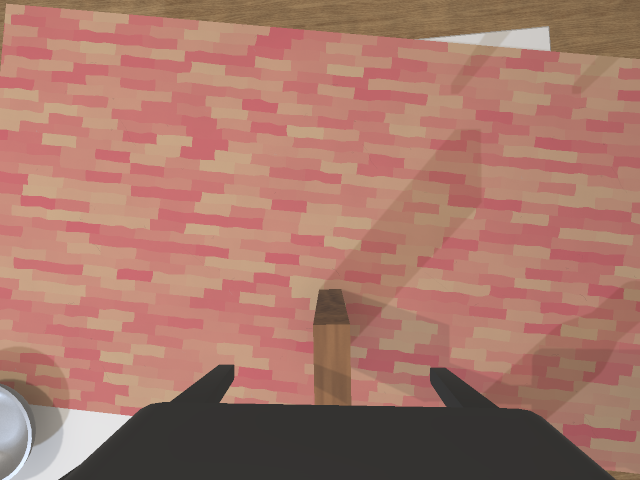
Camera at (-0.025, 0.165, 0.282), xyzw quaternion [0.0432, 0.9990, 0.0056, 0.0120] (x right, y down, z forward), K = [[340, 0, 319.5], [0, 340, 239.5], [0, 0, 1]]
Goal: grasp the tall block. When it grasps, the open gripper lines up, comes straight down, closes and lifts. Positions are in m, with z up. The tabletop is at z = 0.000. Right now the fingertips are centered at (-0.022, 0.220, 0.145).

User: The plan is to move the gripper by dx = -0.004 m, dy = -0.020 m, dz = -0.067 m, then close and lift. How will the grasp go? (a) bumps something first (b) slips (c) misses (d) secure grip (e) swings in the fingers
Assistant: c

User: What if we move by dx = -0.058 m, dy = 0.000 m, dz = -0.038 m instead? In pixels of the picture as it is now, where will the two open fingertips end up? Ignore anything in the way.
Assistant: (366, 333) and (523, 335)

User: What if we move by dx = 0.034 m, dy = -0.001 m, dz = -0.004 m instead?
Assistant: (158, 372) and (345, 375)

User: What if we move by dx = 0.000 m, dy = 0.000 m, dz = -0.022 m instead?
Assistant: (247, 352) and (415, 355)

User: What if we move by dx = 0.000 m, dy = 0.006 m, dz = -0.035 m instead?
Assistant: (254, 356) and (410, 359)

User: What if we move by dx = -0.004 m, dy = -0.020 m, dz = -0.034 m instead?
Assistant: (256, 305) and (413, 307)

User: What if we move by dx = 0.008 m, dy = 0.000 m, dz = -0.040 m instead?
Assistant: (239, 342) and (391, 344)

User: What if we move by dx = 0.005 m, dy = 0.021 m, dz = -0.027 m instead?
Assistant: (243, 393) and (406, 396)
